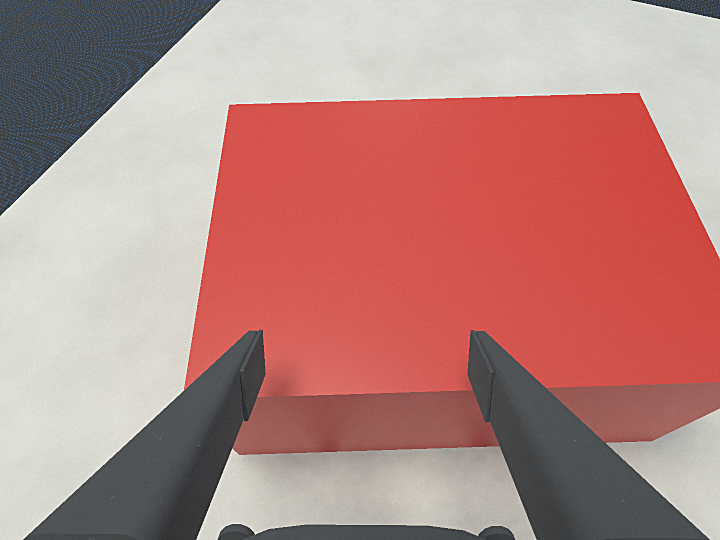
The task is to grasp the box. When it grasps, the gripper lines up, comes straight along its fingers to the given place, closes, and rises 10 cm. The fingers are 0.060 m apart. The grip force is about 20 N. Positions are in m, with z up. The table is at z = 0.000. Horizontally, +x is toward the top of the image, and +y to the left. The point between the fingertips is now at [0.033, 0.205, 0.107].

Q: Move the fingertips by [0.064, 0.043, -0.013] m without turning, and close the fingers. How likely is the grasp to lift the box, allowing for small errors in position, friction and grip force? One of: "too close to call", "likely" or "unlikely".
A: unlikely
